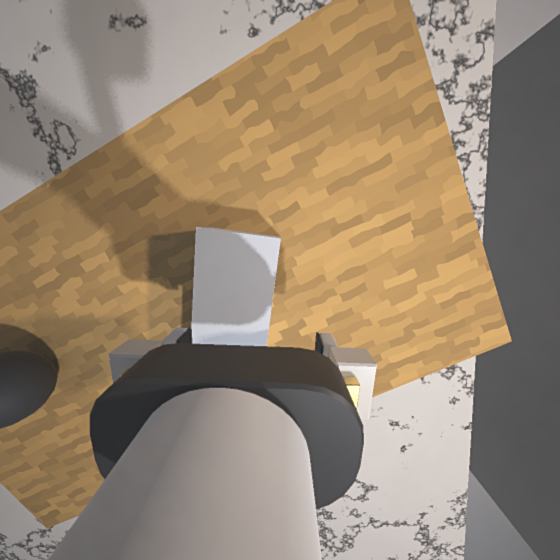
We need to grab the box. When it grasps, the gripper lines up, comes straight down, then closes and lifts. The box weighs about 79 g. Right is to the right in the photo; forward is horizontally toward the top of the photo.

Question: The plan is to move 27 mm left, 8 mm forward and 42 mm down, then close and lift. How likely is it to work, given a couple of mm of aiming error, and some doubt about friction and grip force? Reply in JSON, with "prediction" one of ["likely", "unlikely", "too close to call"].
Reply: {"prediction": "likely"}

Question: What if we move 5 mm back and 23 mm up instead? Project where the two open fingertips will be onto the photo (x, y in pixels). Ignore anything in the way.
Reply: (177, 369) and (320, 374)

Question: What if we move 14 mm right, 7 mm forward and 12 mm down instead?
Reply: (217, 323) and (331, 327)
